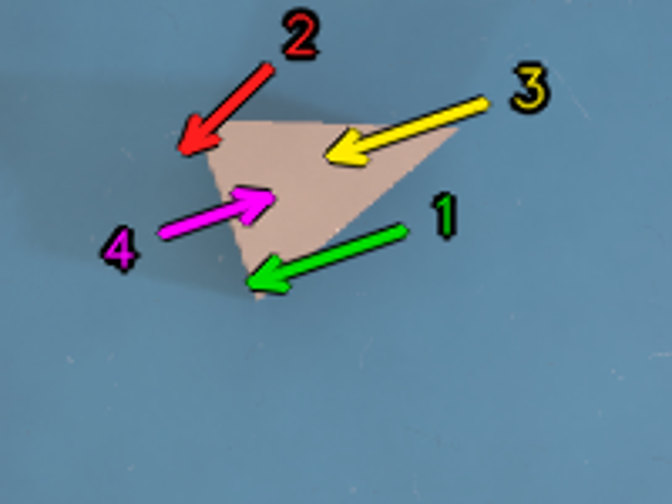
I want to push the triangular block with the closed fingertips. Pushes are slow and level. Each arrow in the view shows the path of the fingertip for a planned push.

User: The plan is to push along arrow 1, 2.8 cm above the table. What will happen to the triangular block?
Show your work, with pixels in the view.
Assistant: The push goes from (401, 231) to (254, 282).
In the view, it goes mostly left.
The center of mass is at (301, 188). Projected to the push's height, it's at (303, 184).
The push's line passes below the center of mass.
Pushing left, below the center of mass, turns it clockwise.
Answer: It slides, and turns clockwise by about 15° (seen from above).
